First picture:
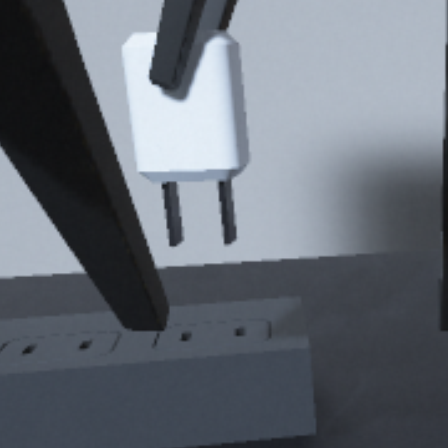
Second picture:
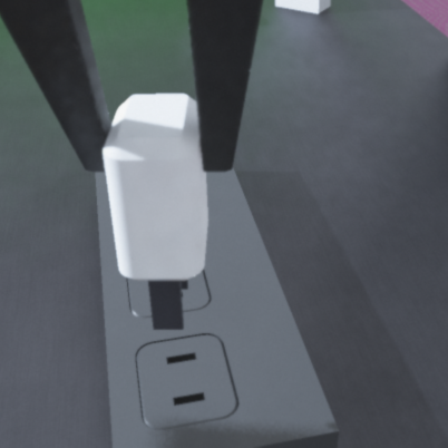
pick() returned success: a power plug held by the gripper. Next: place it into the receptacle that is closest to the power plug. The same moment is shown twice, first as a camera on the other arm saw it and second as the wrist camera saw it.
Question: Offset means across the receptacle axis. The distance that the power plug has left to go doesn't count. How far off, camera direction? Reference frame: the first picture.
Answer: 1.7 mm too close to the camera.
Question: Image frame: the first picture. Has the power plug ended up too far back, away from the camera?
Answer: No
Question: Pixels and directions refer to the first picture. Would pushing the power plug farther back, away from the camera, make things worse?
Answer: No
